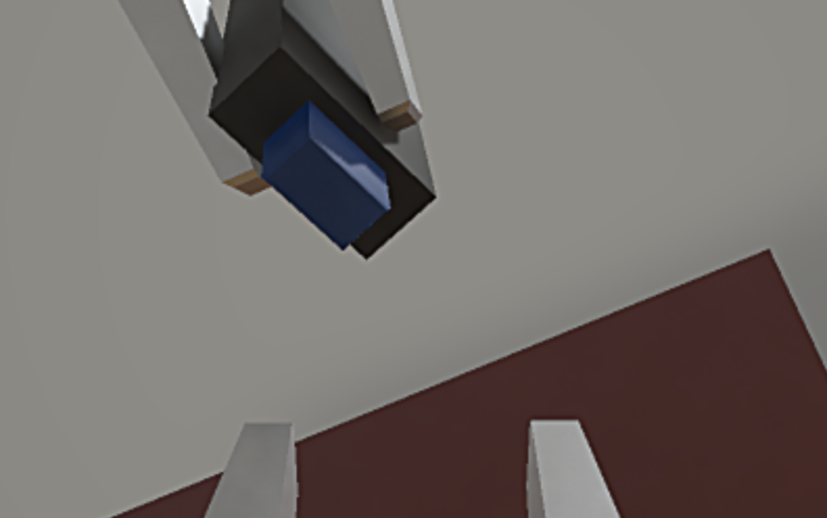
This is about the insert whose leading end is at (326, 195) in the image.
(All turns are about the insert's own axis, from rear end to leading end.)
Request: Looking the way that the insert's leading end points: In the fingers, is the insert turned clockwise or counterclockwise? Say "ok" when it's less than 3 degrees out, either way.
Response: clockwise
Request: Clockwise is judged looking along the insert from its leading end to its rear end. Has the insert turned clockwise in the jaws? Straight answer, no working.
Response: no
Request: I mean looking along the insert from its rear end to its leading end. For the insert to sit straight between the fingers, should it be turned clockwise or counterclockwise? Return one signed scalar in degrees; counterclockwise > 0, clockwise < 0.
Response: 19.6
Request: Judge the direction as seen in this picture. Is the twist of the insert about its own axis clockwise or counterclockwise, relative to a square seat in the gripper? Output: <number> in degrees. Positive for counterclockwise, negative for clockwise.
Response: 19.6
